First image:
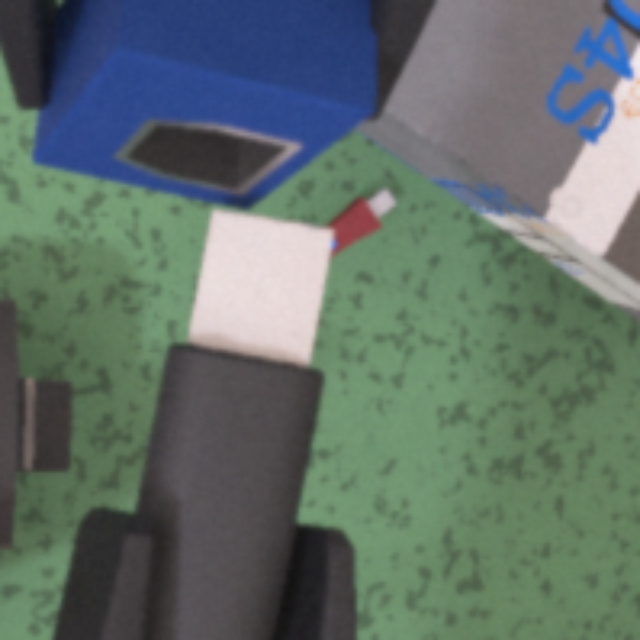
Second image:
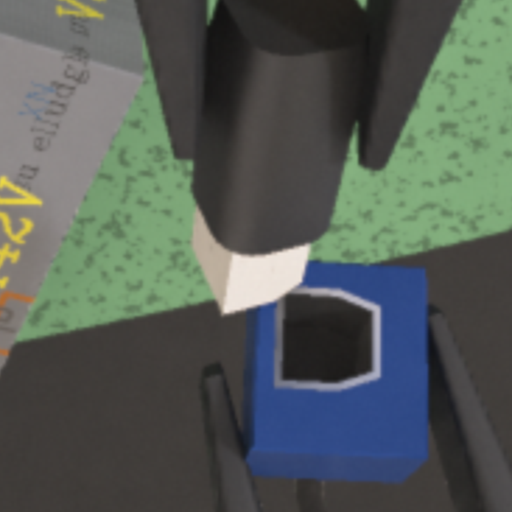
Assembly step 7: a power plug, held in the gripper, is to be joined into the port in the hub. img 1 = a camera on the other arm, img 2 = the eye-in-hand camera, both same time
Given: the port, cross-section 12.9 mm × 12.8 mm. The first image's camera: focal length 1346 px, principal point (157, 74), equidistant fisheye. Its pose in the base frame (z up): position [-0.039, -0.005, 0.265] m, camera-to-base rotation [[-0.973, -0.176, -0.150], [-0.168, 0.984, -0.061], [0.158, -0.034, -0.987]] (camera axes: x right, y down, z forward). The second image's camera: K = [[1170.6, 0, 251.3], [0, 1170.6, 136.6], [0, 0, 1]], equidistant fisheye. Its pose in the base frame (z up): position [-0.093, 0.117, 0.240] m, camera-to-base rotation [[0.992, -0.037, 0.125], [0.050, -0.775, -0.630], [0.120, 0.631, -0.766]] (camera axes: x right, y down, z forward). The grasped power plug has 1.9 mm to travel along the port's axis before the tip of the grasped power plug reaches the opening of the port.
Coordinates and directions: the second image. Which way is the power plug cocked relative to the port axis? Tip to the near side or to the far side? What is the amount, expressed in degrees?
16° to the near side

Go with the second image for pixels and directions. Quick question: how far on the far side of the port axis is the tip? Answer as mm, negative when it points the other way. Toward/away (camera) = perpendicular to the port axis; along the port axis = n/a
5

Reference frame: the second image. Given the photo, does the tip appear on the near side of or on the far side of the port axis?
far side

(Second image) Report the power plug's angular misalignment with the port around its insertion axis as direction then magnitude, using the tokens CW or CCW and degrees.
CCW 23

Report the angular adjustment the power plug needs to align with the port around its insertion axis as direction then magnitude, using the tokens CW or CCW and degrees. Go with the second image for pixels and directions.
CW 23
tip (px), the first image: (273, 223)
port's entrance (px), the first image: (202, 155)
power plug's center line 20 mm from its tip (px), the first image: (237, 411)
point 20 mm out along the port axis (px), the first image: (184, 354)
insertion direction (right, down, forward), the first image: [0.09, -0.89, 0.44]
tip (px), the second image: (248, 269)
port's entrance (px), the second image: (328, 338)
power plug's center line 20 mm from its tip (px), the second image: (265, 173)
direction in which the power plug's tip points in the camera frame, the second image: [-0.11, 0.70, 0.71]
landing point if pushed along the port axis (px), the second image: (247, 274)
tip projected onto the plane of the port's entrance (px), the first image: (274, 206)

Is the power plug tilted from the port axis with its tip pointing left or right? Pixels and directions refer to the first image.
right

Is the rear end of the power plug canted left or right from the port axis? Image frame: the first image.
left
